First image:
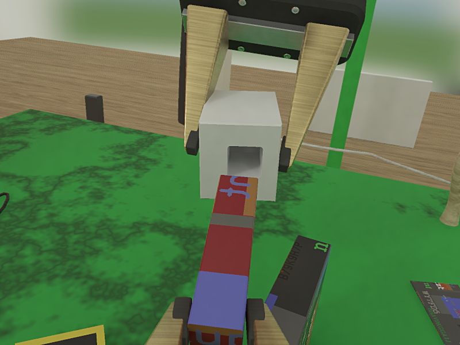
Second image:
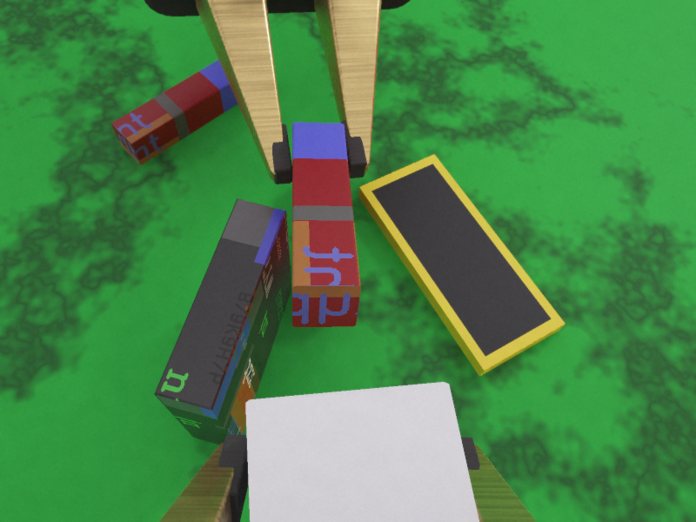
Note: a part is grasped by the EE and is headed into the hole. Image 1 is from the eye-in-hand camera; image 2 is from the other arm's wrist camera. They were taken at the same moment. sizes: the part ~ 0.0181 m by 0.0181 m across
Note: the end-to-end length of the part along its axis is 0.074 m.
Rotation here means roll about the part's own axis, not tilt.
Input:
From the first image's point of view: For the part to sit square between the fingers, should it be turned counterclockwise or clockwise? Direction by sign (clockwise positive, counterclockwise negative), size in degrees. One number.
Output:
1
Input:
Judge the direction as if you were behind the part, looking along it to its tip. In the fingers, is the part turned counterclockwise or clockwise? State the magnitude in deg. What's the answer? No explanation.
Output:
Counterclockwise, 1°
